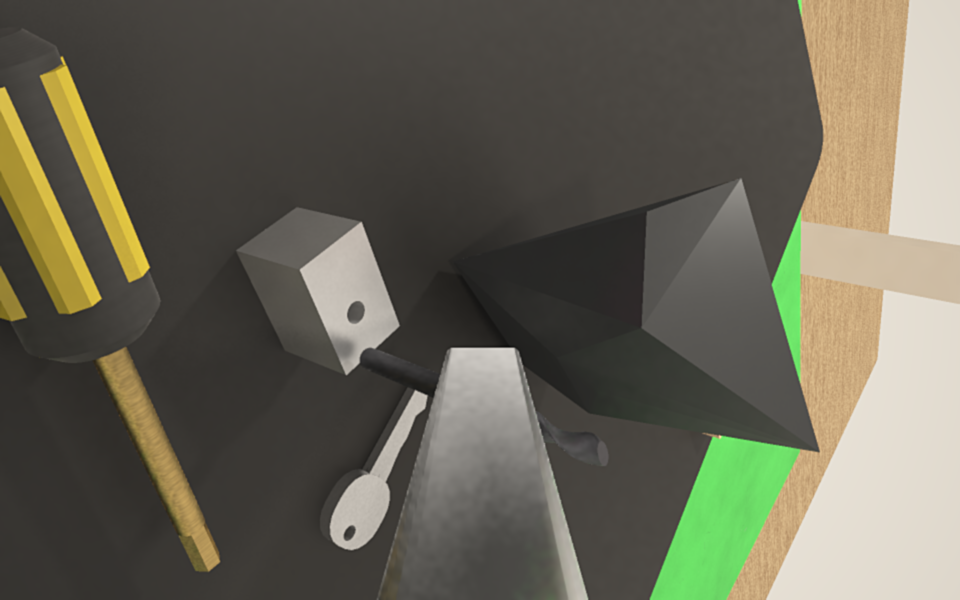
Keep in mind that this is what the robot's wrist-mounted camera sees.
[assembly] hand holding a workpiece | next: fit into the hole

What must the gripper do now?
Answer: Swing the workpiece's tail end 11 degrees further from the camera, pivoting on its leading end. Shift the workpiece 0.77 cm toward the top of the picture and 0.47 cm nearer to the camera. Then push it straight in.

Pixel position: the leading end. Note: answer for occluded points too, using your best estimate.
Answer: (367, 357)

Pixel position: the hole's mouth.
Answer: (356, 312)

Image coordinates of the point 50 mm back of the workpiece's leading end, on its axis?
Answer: (549, 432)

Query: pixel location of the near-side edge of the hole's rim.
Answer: (348, 309)

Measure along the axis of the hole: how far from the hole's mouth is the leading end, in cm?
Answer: 0.26 cm

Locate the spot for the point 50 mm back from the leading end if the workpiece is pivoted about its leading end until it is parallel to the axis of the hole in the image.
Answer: (583, 438)

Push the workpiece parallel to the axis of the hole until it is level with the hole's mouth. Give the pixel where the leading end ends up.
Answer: (358, 354)

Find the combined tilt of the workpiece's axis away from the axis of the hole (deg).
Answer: 11 degrees
